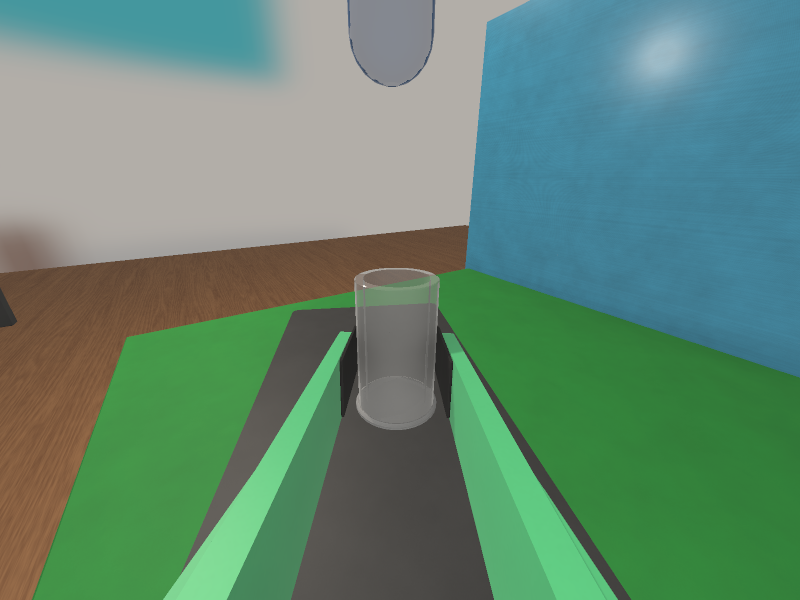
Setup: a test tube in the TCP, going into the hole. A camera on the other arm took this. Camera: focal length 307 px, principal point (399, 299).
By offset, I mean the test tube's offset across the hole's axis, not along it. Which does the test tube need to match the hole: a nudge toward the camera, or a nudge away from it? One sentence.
It needs a nudge away from the camera.
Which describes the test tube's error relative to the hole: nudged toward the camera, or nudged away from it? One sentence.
It's nudged toward the camera.
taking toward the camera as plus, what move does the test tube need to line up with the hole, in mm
-3 mm
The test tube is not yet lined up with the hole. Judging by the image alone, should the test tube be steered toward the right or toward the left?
Toward the right
